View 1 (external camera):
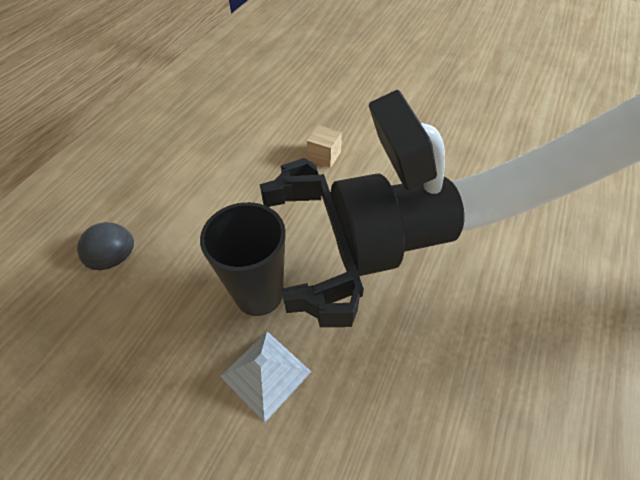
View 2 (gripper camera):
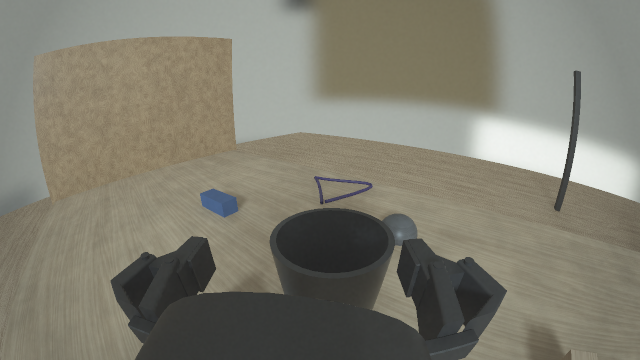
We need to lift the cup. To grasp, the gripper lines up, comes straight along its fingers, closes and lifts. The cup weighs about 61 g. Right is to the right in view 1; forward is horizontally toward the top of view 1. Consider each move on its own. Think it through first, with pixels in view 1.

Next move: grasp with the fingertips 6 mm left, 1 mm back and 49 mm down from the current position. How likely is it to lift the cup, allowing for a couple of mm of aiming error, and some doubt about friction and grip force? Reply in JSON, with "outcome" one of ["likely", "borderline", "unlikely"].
Open fingertips: [262, 235] and [279, 325]
Their height above the table: 52 mm
Way in: clear.
The fingers overlap it by 16 mm from their tips.
They meet a corner or a slope.
That's too steep for friction to hold.
Answer: {"outcome": "unlikely"}

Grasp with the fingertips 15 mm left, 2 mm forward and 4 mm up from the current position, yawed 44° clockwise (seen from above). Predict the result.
Open fingertips: [214, 284] and [284, 200]
Their height above the table: 104 mm
Way in: clear.
The fingers overlap it by 23 mm from their tips.
Width at the pads: 62 mm
Once gripped, the pads press on it about 20° from head-on.
Weight: about 61 g
Center of mass: [252, 268]
The pads can hold that.
Answer: It's held firmly, and lifts cleanly.

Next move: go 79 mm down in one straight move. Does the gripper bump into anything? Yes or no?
Path of the gripper's tip: [271, 243] to [280, 292]
Height above the table: 100 mm to 22 mm
After 61 mm, the body of the gripper hits the table at [373, 282].
Answer: Yes
